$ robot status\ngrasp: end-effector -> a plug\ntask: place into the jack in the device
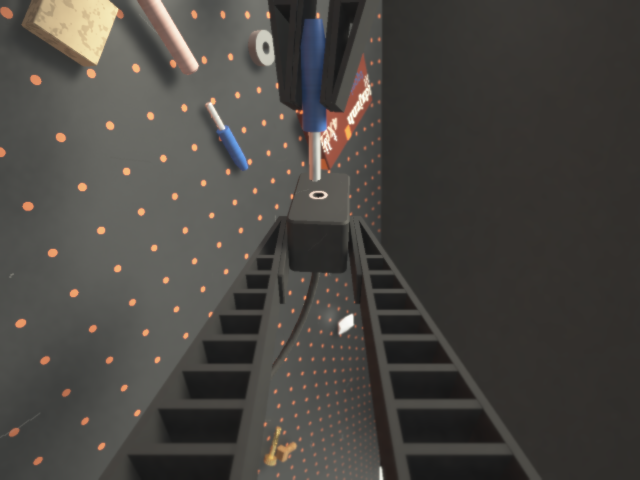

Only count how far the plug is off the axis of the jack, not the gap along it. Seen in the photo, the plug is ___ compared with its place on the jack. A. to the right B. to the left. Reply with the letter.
B

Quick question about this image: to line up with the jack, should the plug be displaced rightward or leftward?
It should be displaced rightward.

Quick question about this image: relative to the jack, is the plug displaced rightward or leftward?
It's displaced leftward.

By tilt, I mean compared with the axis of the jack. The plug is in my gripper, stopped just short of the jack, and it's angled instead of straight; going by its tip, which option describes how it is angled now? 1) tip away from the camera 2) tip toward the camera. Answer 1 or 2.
2

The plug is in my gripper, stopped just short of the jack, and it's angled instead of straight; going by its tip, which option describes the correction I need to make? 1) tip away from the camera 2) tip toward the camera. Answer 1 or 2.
1

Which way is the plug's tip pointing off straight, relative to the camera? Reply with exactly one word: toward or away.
toward

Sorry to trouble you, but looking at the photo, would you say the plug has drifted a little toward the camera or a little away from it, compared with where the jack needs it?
toward

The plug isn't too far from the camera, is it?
No, it isn't.
